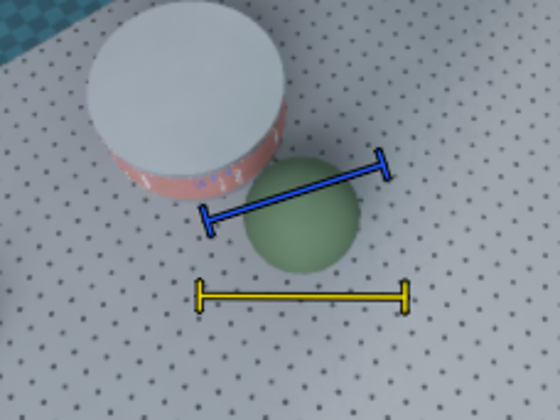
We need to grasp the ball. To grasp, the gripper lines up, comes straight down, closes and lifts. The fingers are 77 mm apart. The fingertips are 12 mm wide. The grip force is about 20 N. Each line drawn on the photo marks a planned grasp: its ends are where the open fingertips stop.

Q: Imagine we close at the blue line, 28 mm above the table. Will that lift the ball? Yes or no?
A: Yes
